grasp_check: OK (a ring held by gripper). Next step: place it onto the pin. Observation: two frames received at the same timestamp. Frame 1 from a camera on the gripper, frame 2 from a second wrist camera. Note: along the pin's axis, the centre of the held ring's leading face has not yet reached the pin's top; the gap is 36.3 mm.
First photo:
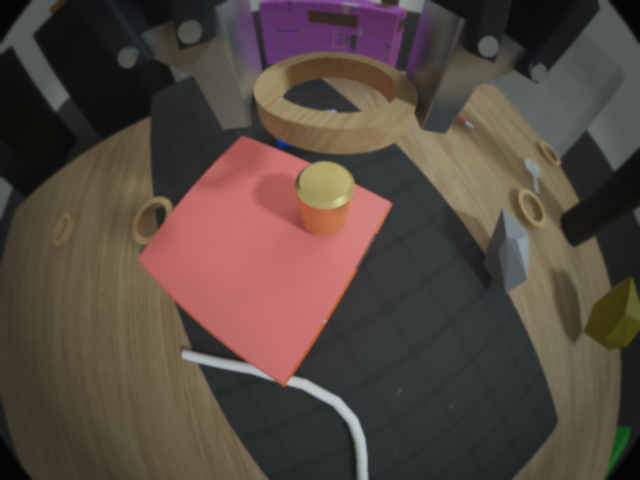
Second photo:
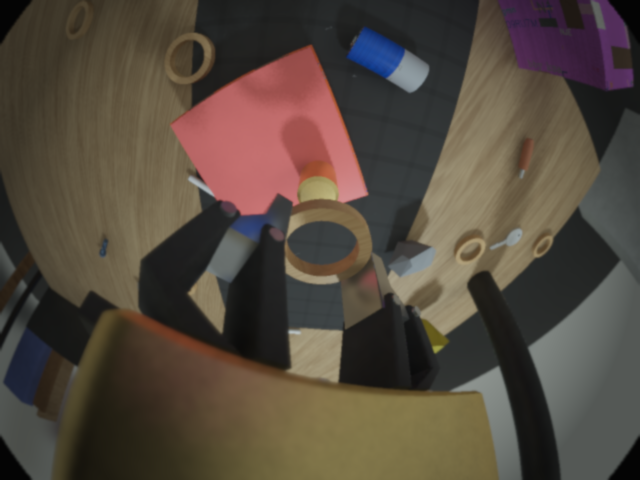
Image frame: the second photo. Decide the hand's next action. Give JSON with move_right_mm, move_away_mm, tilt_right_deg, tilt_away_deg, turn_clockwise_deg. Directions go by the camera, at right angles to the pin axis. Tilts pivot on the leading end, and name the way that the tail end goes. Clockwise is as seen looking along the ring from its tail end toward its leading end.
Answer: {"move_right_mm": -2.0, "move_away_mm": -1.2, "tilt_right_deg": 0, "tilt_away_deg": 0, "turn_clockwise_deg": 0}
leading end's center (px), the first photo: (335, 102)
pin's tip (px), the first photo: (324, 180)
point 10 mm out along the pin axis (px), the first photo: (325, 163)
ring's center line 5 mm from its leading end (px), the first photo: (336, 87)
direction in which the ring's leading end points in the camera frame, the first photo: [0.00, 0.39, 0.92]
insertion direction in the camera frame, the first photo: [0.00, 0.39, 0.92]
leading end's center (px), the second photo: (321, 240)
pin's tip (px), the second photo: (317, 197)
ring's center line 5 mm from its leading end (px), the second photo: (321, 247)
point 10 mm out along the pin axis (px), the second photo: (317, 206)
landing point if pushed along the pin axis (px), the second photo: (321, 198)
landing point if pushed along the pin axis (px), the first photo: (330, 180)
